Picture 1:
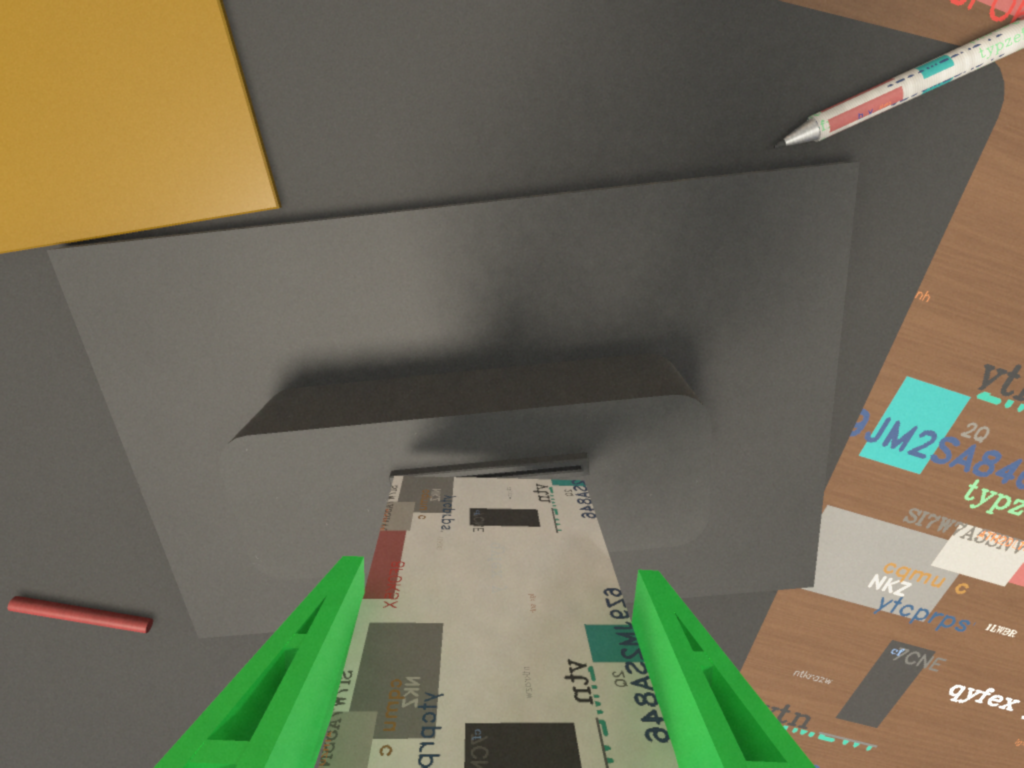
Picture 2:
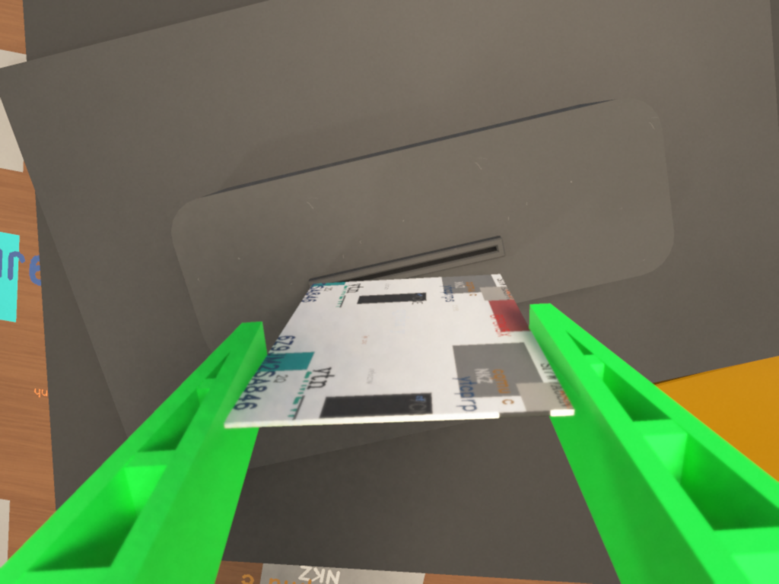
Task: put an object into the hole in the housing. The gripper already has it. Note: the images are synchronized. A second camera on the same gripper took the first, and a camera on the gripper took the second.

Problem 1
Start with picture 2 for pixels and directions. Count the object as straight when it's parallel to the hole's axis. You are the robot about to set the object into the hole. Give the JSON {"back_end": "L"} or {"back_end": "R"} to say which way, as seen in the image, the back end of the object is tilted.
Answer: {"back_end": "L"}
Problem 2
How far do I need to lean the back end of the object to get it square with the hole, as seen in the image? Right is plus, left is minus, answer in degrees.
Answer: 2.9°
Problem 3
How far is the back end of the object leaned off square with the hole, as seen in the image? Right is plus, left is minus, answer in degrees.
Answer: -2.9°
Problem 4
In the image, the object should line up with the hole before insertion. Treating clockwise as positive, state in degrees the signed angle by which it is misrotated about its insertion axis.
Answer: +9.4°
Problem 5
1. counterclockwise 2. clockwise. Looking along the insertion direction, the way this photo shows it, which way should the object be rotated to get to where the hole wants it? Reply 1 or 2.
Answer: 1
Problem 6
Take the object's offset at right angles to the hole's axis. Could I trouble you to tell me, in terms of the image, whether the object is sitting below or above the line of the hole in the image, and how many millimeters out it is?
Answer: Below, 2 mm
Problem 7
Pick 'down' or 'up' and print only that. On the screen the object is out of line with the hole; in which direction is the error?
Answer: down
